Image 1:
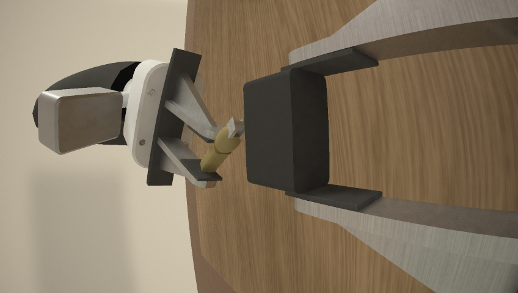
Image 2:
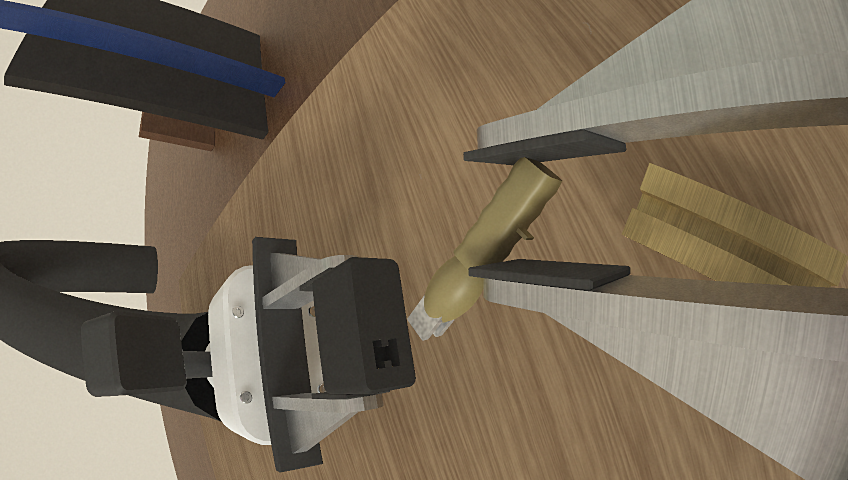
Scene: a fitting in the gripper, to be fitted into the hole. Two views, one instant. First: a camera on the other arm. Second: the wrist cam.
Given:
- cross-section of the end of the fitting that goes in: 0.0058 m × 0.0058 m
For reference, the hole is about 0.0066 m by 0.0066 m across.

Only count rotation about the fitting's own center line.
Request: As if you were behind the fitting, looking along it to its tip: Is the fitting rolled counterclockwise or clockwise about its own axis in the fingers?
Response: clockwise
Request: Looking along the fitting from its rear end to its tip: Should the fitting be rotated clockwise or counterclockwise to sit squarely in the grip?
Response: counterclockwise
